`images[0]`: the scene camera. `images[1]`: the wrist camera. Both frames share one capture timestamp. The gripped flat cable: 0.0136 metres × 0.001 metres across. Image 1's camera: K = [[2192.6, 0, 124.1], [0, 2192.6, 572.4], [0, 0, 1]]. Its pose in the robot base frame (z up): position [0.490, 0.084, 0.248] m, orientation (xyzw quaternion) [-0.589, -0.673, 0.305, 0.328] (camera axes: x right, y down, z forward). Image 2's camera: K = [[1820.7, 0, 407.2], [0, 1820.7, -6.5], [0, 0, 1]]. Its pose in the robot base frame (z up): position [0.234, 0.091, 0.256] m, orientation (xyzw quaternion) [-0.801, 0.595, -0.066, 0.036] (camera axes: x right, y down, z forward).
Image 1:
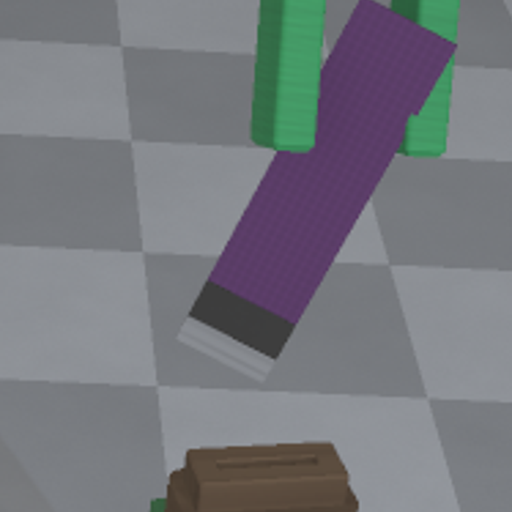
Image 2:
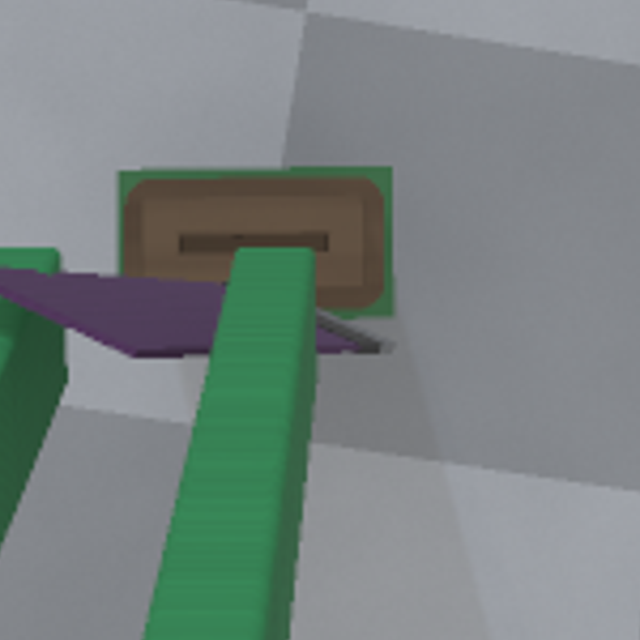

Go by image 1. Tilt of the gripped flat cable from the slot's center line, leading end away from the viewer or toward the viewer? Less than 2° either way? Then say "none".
toward
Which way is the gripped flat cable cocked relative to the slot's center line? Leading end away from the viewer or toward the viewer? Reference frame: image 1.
toward
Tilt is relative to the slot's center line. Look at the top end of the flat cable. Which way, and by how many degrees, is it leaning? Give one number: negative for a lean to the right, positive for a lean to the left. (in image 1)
-20°
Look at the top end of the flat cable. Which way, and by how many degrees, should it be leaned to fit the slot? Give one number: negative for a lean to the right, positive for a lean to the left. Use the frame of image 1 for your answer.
+20°
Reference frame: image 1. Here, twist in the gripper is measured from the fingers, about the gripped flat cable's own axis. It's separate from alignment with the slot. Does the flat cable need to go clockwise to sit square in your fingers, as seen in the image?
No
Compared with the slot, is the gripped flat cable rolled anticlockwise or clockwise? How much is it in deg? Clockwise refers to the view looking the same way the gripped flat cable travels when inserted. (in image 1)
clockwise, 23°
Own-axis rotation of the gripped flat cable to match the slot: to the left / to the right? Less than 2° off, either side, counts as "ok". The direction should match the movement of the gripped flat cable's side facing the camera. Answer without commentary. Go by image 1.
right
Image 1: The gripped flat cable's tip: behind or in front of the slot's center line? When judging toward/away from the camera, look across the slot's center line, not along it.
behind
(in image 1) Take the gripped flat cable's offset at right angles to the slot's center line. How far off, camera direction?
4.1 mm too far from the camera.
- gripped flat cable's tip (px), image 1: (219, 359)
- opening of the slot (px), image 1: (267, 461)
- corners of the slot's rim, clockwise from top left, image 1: (217, 461), (314, 455), (317, 462), (220, 467)
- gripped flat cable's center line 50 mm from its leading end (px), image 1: (394, 47)
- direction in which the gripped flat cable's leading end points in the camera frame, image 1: [-0.42, 0.74, 0.53]
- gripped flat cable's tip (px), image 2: (327, 318)
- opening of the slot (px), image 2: (253, 244)
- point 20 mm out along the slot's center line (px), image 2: (249, 244)
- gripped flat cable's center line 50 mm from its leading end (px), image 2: (71, 311)
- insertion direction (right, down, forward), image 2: [-0.06, 0.14, 0.99]
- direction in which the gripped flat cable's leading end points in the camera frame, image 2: [0.28, 0.18, 0.94]
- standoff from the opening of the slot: 13.0 mm
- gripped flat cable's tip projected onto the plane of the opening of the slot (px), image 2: (324, 312)
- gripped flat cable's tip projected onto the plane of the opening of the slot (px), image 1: (209, 437)
